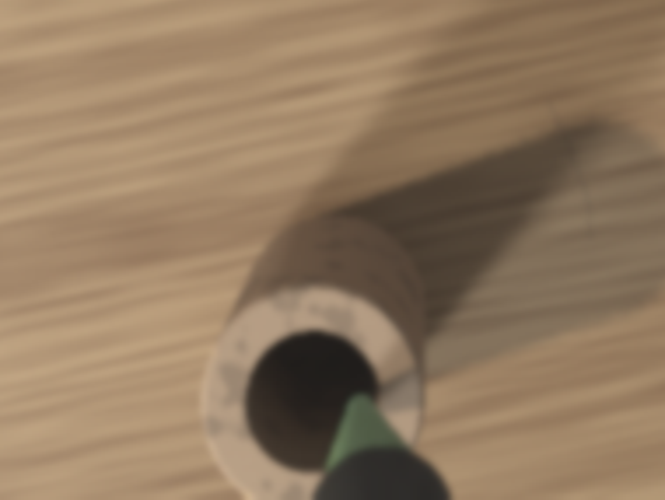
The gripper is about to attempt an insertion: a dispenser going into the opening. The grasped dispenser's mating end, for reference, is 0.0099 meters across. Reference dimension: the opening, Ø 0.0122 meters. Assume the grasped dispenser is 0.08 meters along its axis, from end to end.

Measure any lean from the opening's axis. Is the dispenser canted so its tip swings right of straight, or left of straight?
Left

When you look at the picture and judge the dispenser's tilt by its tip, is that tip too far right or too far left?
The tip is too far left.

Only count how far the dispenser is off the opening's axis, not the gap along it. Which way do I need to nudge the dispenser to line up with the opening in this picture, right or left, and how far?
Left, 4 mm
